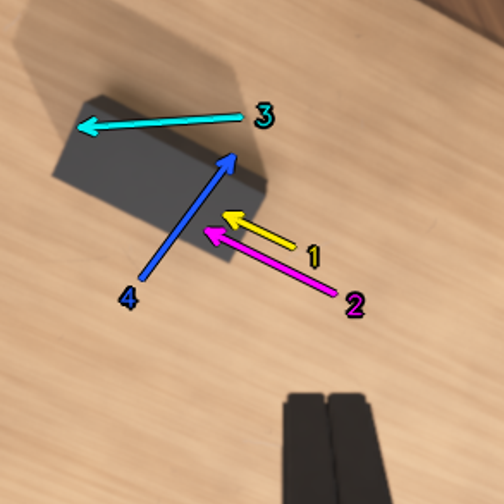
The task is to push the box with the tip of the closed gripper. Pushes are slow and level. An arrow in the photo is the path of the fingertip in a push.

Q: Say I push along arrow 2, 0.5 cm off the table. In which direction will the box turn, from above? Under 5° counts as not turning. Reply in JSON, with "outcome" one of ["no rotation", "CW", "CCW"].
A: {"outcome": "CW"}
